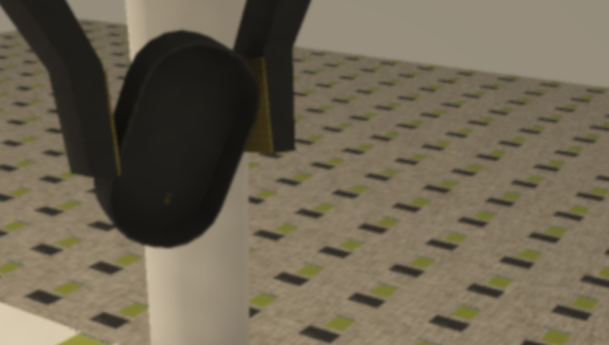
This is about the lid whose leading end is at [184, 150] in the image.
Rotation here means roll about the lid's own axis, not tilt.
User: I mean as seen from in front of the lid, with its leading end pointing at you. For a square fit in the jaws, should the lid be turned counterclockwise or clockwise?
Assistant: counterclockwise
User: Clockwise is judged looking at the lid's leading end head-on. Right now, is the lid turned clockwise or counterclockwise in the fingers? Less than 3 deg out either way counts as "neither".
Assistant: clockwise
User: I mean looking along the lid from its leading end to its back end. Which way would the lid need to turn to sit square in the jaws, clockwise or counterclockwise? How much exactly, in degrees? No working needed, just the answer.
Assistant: counterclockwise, 21.8 deg
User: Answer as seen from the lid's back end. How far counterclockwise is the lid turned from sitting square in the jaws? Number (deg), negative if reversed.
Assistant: 21.8
